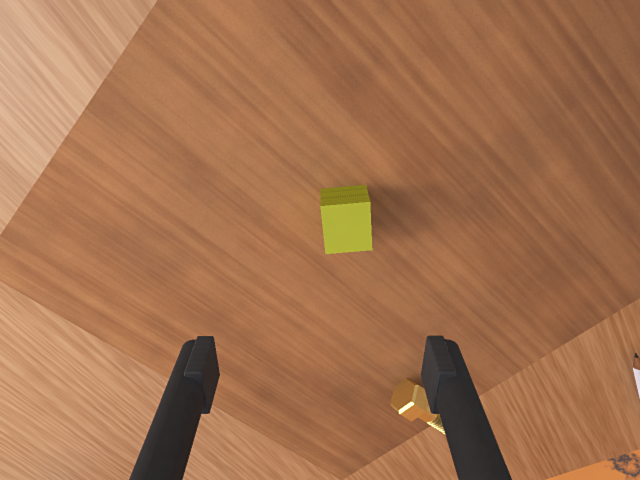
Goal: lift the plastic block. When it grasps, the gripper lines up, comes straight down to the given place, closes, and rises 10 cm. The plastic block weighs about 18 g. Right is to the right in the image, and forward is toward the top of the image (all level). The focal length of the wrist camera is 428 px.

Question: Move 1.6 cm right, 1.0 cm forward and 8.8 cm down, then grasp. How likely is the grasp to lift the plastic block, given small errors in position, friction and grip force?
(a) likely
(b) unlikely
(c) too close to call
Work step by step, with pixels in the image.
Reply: Open fingertips: [280, 221] and [420, 221]
Their height above the table: 3.4 cm
Way in: clear.
Between the pads: nothing. They close 1.0 cm short of it.
Answer: b

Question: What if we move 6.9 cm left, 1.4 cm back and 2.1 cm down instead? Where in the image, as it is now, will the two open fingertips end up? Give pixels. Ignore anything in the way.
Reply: [67, 343] and [243, 343]
